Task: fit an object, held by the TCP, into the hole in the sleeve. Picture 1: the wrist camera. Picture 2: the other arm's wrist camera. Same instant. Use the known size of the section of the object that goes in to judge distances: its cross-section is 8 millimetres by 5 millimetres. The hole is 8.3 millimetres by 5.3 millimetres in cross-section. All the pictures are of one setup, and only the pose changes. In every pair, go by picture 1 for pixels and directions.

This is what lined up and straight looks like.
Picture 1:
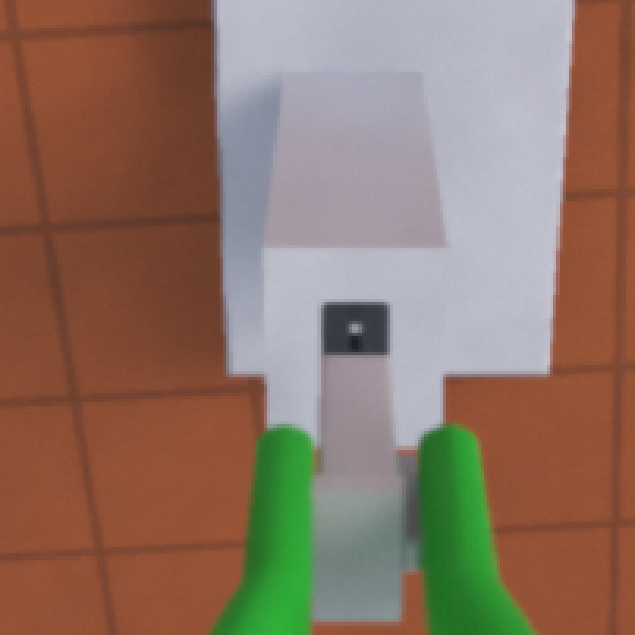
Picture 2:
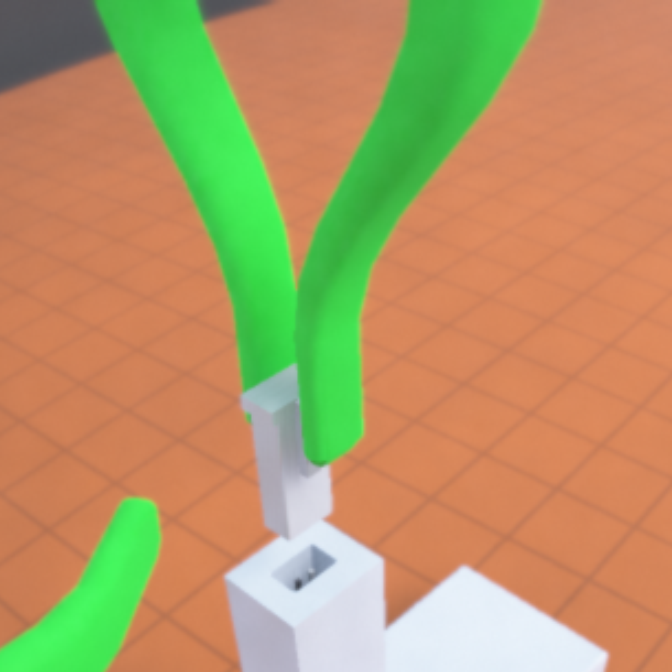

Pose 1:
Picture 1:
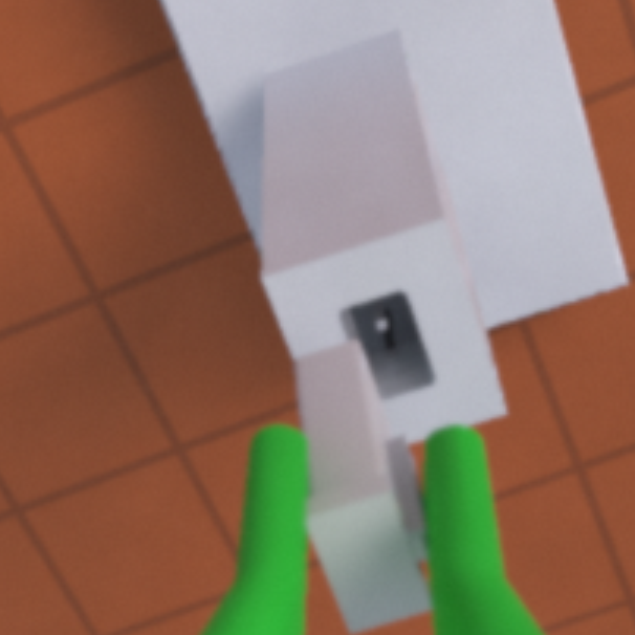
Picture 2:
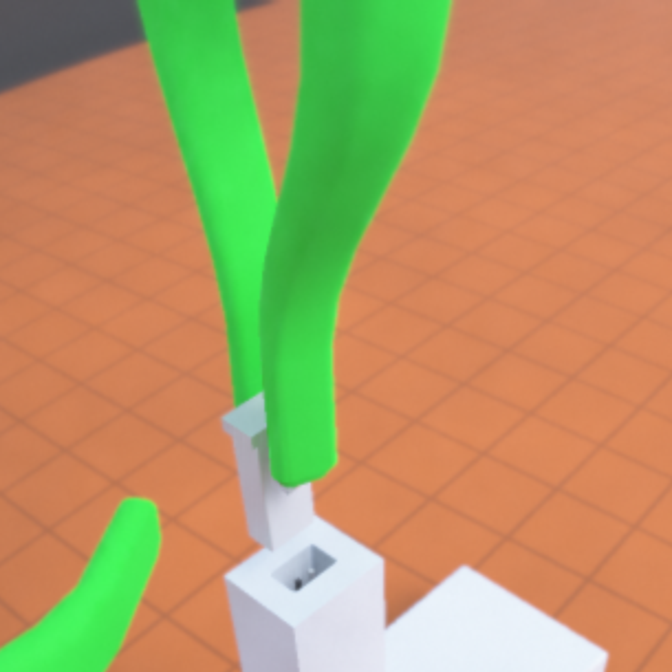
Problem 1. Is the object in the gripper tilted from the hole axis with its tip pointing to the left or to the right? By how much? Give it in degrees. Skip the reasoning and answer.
2° left
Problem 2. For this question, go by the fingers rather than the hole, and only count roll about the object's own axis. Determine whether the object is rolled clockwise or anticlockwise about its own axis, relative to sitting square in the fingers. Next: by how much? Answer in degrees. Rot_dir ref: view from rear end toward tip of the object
18° anticlockwise
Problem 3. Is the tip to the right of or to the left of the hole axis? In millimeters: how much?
4 mm left
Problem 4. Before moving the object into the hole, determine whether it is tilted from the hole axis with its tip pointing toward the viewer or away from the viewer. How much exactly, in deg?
2° toward
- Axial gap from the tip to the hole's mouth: 5 mm
